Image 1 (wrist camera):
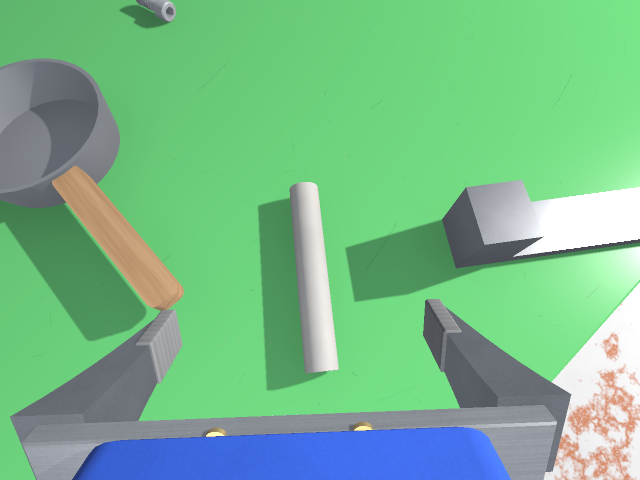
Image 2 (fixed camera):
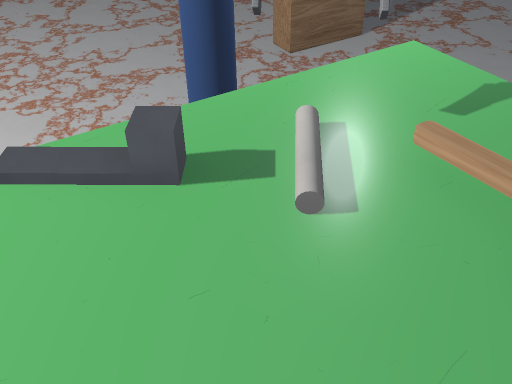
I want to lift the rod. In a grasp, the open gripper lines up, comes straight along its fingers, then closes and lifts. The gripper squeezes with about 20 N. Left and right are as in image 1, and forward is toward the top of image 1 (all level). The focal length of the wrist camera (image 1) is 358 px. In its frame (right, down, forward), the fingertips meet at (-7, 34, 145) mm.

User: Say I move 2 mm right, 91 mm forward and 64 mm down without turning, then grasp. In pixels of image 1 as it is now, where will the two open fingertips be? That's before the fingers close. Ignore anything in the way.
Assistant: (239, 198) and (388, 192)

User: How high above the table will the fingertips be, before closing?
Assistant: 53 mm

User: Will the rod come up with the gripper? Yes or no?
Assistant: No
